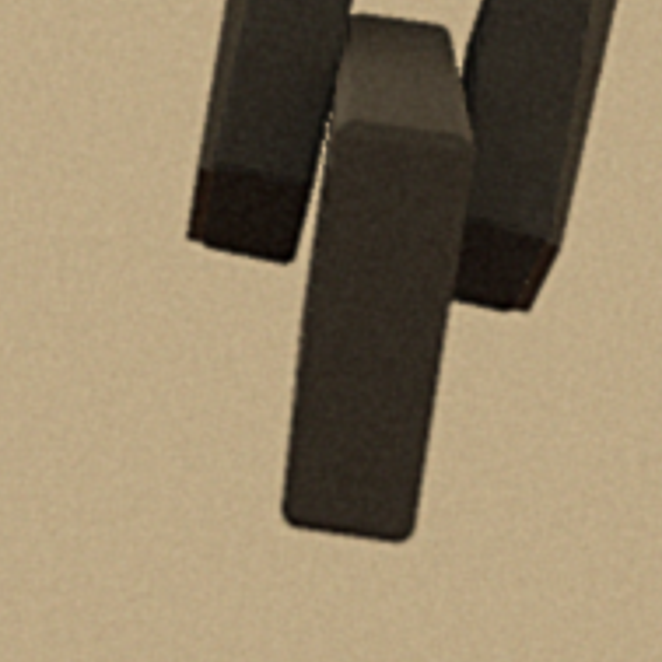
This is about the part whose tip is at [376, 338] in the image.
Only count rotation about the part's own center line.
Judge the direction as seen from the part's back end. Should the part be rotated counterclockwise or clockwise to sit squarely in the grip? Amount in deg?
4 deg counterclockwise

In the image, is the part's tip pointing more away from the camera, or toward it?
Toward
